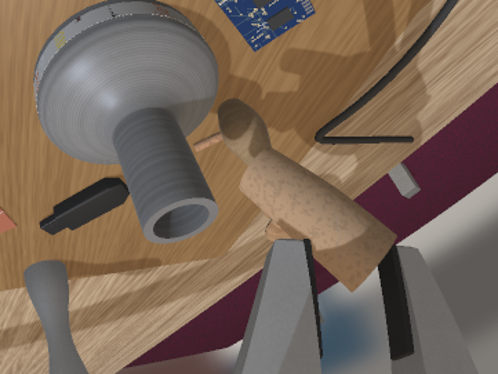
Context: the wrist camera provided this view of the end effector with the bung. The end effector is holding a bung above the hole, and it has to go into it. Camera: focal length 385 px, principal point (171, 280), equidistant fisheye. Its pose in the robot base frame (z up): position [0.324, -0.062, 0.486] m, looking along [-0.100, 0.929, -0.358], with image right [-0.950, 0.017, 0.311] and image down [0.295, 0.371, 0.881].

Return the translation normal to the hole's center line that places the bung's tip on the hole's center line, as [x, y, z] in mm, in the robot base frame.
[18.4, 21.5, 0.0]
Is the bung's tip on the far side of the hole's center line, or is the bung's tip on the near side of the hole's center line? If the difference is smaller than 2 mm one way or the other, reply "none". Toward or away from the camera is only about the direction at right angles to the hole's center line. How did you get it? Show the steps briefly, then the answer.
Tip at (256, 169), hole at (181, 222)
Gap along the axis ≈ 3.2 mm
Pushed straight in, it lands at (251, 160)
Its miss has a component of 27.9 px to the near side
Scale that way ≈ 1.9 px/mm
Offset = 27.9 / 1.9 = 14.7 mm
Final answer: near side
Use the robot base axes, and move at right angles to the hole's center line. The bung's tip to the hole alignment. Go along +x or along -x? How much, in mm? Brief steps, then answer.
Move right ≈ -24.1 mm, along [-0.95, -0.31, 0.00]
Move to the far side ≈ 14.7 mm, along [-0.31, 0.95, 0.00]
x: -24.1 × -0.95 + 14.7 × -0.31 = 18.3 mm
Final answer: +x, 18.3 mm
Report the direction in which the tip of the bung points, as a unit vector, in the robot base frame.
[0.45, 0.01, -0.89]
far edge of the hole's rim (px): (189, 233)
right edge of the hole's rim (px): (208, 209)
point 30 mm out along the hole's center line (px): (218, 317)
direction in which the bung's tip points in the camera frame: [-0.71, -0.65, 0.28]
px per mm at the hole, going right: 3.5
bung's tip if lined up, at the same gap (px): (185, 231)
